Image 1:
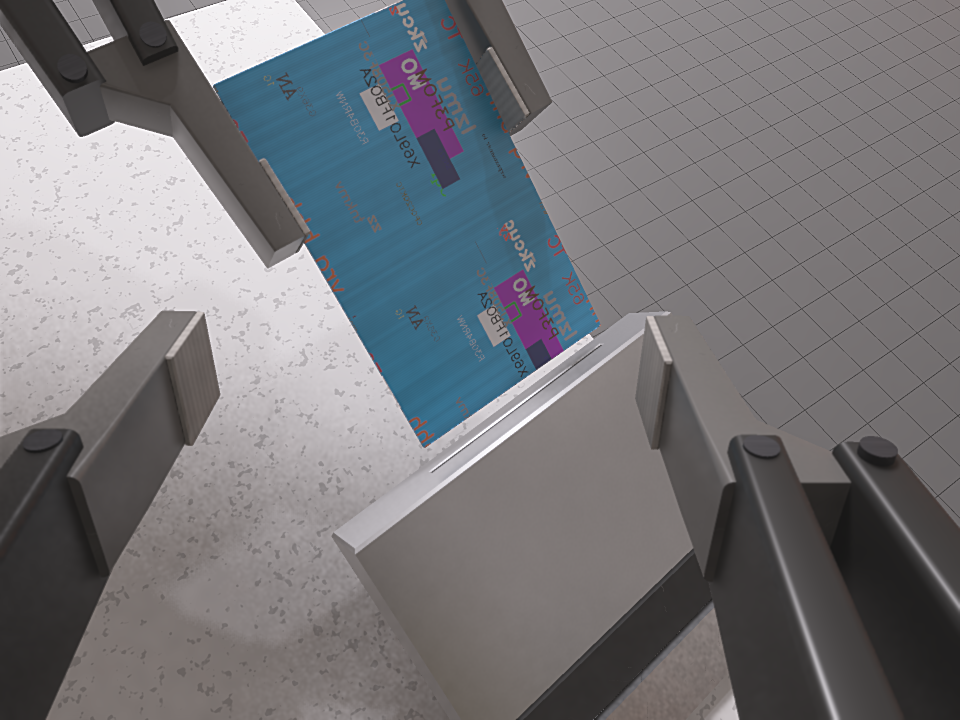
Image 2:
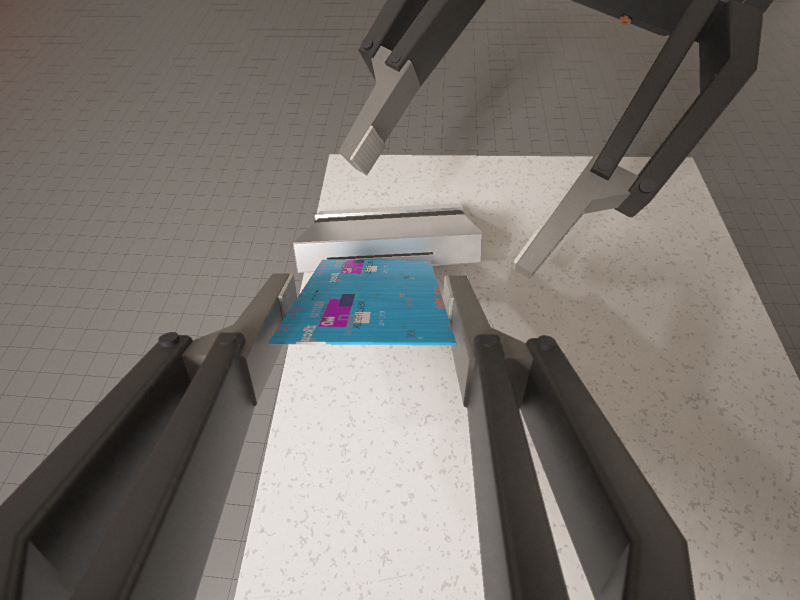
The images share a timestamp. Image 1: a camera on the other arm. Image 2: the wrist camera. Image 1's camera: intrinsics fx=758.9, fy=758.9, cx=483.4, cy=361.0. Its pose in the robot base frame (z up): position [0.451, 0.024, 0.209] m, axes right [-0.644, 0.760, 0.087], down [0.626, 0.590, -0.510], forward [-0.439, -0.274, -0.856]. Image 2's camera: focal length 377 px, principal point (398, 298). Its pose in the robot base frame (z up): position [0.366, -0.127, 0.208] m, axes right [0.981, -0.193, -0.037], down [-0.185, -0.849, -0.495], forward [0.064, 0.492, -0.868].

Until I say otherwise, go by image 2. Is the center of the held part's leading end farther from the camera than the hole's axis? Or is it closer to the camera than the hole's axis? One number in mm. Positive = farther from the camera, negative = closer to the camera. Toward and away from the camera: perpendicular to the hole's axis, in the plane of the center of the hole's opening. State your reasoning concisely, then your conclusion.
Image 2: tip at (376, 260), hole at (380, 256)
Image 1: tip at (516, 383), hole at (521, 404)
Let g be the gap along the axis, d the offset away from image 2's camera, and s the offset to the right in image 2
s ≈ -1.6 mm
In image 2 it looks 2.4 mm out along the axis: 0.27 g + 0.96 d + 0.01 s = 2.4
In image 1 it looks 4.8 mm out along the axis: 0.94 g + 0.33 d - 0.07 s = 4.8
Solving: g = 4.6 mm, d = 1.2 mm
Answer: 1.2
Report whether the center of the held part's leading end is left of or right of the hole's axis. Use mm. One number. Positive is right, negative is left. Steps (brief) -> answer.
Tip at (376, 260), hole at (380, 256)
Gap along the axis ≈ 4.5 mm
Pushed straight in, it lands at (376, 258)
Its miss has a component of 3.1 px left
Scale that way ≈ 1.97 px/mm
Offset = 3.1 / 1.97 = 1.6 mm
Answer: -1.6
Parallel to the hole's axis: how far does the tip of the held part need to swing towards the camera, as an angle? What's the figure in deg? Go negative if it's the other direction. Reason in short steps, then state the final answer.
If it were straight, the held part would be seen about 16° from end-on
It's seen about 16° from end-on
Its tail end leans 16 - 16 = 0°
Answer: 0
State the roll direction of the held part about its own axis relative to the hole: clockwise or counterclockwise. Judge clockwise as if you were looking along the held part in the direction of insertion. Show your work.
Across its tip, its midline runs from (325, 260) to (427, 261)
Matched to the hole, that would run from (325, 263) to (427, 257)
So it's rolled about 4° clockwise
Answer: clockwise
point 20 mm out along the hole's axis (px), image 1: (482, 331)
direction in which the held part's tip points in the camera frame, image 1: [0.46, 0.85, 0.27]
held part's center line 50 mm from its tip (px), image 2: (370, 297)
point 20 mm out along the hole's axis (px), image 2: (378, 267)
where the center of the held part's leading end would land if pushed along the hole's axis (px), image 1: (524, 399)
